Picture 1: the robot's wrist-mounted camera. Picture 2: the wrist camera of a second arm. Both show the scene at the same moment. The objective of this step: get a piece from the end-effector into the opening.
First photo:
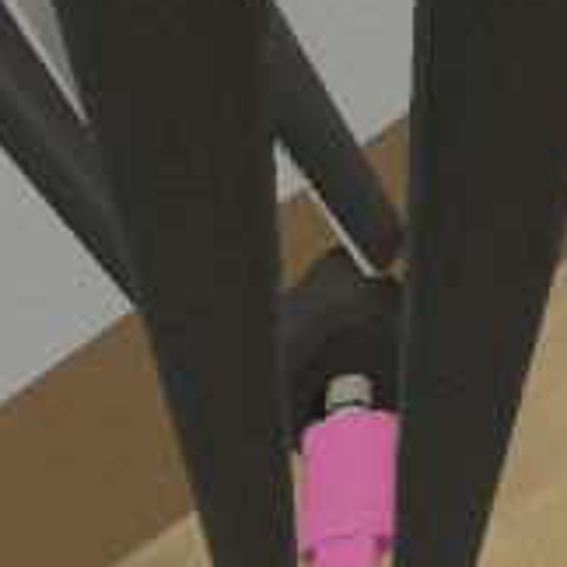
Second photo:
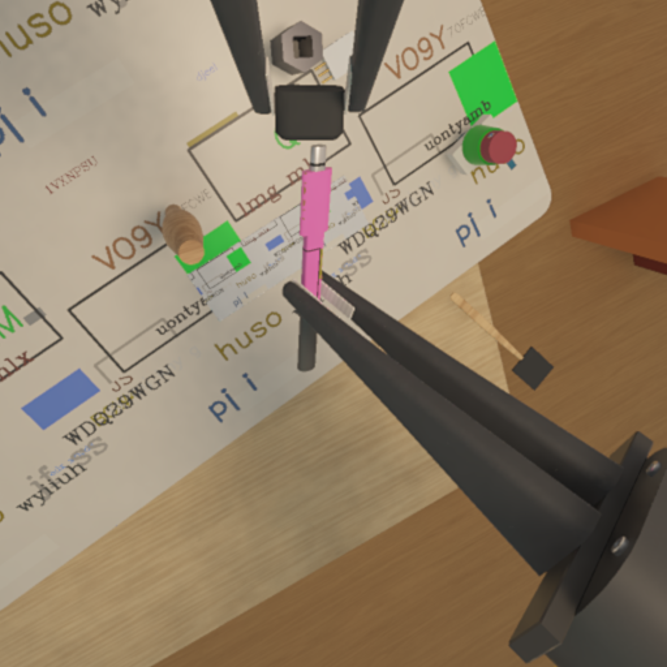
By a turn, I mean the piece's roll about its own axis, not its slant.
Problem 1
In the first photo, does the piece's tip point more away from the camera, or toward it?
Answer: away
